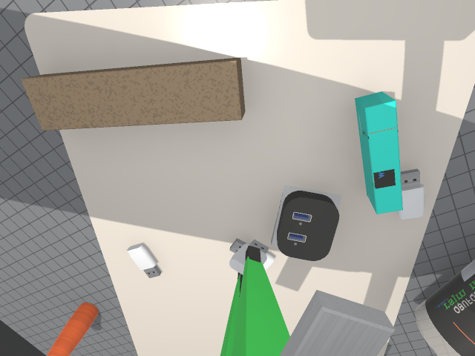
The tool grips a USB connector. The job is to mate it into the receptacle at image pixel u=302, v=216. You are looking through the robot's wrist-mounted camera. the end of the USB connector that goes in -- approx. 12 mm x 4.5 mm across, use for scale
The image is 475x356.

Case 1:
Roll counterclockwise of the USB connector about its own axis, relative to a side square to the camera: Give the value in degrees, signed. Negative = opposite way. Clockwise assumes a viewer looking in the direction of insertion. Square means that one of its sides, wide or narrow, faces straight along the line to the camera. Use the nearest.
+14
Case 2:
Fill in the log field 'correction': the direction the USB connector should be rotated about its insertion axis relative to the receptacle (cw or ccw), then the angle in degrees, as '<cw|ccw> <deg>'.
ccw 11
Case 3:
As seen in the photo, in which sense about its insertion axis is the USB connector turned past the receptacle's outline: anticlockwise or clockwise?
clockwise
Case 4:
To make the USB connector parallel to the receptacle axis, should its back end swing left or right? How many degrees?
Right, 16°
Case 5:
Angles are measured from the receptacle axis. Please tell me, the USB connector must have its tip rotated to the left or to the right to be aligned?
To the left.
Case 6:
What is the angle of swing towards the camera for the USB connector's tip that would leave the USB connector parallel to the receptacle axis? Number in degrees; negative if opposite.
+9
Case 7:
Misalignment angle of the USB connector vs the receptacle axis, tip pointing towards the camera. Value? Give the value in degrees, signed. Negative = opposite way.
-9
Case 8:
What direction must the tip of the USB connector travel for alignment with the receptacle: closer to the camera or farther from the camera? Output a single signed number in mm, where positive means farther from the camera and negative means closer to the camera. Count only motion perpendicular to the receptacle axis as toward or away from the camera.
-16.4
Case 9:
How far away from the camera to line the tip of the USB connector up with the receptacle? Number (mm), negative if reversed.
-16.4
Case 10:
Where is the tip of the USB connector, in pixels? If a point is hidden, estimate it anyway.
[260, 245]
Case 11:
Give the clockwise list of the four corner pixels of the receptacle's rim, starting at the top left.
[294, 212], [311, 215], [309, 221], [292, 218]
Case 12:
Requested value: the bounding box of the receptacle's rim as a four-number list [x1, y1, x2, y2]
[292, 212, 311, 221]
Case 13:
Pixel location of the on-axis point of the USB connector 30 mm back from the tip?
[244, 264]
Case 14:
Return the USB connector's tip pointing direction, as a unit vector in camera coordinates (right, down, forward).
[0.38, -0.16, 0.91]
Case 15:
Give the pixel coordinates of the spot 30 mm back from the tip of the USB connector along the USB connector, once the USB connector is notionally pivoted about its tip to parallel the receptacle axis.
[258, 271]
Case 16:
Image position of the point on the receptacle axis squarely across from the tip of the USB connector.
[303, 222]
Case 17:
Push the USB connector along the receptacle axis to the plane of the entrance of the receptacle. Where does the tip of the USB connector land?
[261, 239]
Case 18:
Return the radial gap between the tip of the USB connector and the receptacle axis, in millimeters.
34.6 mm
